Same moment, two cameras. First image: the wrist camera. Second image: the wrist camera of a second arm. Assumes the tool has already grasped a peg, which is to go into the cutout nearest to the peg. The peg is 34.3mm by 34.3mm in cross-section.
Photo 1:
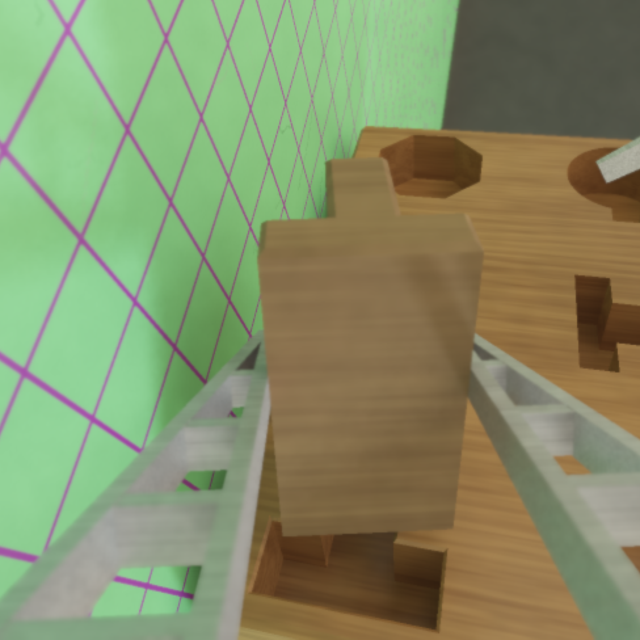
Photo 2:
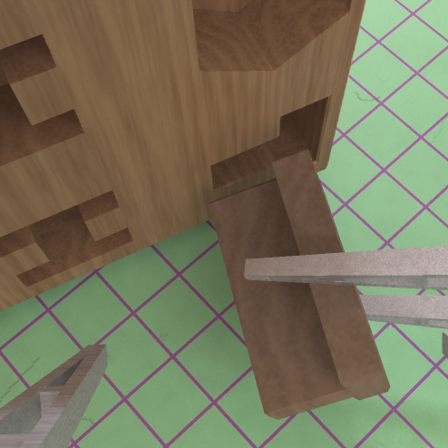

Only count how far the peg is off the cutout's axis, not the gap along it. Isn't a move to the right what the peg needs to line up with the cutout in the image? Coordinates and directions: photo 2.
Yes

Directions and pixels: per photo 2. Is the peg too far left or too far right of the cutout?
left

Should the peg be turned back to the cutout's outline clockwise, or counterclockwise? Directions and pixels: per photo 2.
clockwise

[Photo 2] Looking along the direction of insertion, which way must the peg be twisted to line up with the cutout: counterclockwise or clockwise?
clockwise

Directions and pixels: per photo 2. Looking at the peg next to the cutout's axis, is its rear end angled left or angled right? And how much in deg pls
left, 11 degrees

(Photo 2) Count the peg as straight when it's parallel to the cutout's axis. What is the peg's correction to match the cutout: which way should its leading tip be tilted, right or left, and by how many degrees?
Left, 11 degrees

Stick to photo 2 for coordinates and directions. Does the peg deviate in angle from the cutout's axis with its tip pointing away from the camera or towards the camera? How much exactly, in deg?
away, 4 degrees

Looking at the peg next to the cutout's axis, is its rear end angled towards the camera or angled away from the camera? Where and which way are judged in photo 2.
towards

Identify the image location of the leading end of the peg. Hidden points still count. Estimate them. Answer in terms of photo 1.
x=361, y=468

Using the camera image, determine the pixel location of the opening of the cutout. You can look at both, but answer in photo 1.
x=358, y=518

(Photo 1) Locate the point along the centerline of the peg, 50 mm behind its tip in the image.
x=362, y=284

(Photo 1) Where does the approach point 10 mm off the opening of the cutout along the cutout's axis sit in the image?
x=356, y=497

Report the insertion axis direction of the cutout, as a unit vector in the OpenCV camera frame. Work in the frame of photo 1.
[0.08, 0.74, 0.67]

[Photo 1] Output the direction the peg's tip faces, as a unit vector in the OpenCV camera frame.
[0.02, 0.85, 0.52]

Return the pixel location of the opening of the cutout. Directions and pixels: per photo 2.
x=268, y=155

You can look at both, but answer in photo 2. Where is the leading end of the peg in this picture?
x=264, y=189

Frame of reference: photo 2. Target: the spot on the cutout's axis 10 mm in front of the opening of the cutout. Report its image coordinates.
x=282, y=180

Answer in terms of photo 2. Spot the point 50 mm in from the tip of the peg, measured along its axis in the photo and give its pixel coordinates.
x=309, y=339

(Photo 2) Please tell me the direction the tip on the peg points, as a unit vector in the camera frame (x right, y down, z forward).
[-0.25, -0.90, 0.36]

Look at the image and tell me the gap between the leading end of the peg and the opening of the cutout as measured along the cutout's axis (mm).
10.2 mm

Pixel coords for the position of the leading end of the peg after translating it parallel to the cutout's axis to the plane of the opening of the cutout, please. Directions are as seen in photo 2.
x=250, y=163

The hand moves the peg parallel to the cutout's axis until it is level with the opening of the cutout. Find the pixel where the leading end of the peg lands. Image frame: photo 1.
x=363, y=491

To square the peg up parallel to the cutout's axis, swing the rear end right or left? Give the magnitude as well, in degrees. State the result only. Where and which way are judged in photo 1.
left, 4 degrees

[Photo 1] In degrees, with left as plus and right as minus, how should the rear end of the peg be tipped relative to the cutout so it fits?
+4°
